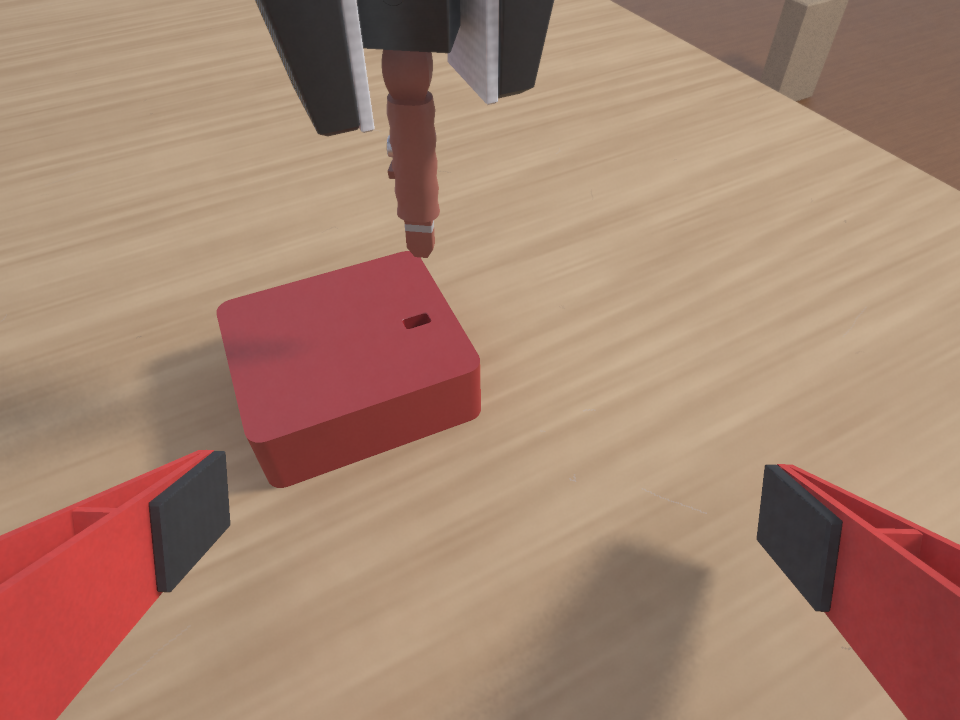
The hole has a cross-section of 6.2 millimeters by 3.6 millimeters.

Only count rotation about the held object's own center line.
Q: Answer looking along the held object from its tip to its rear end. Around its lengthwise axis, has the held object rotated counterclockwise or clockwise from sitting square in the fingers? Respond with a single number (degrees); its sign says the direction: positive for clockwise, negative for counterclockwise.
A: -30
